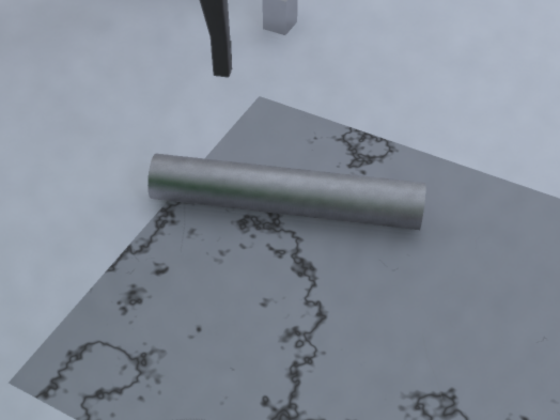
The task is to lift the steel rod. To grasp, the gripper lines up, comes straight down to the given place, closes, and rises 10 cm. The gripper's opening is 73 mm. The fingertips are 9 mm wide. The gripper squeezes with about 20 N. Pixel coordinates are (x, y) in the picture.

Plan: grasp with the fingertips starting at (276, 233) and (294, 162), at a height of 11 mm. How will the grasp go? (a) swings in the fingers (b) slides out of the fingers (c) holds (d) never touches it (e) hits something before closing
c
